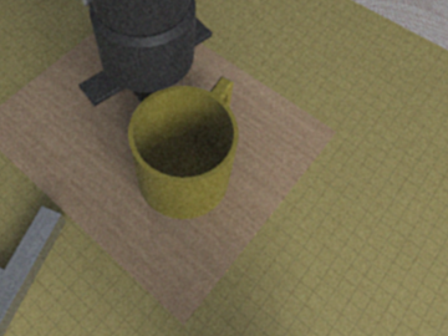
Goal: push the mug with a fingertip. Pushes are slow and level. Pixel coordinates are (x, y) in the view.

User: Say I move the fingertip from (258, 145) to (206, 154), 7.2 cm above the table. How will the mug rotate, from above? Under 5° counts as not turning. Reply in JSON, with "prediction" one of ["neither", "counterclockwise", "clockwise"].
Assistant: {"prediction": "clockwise"}
